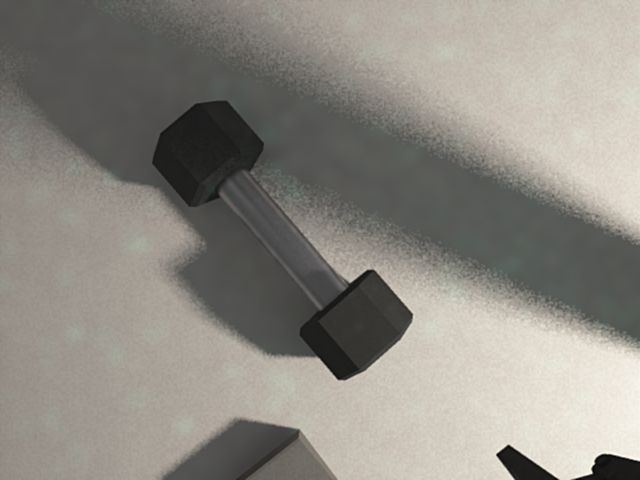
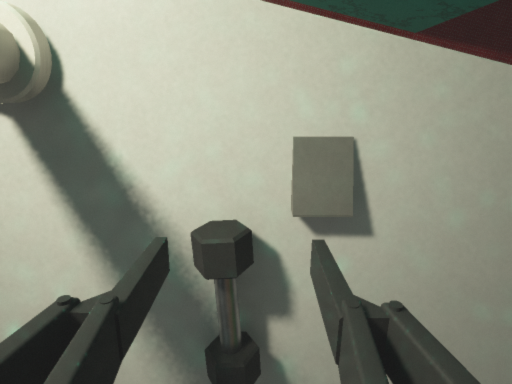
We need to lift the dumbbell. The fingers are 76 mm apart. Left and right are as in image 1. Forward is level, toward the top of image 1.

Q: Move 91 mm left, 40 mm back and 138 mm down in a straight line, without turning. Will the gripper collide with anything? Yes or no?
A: No
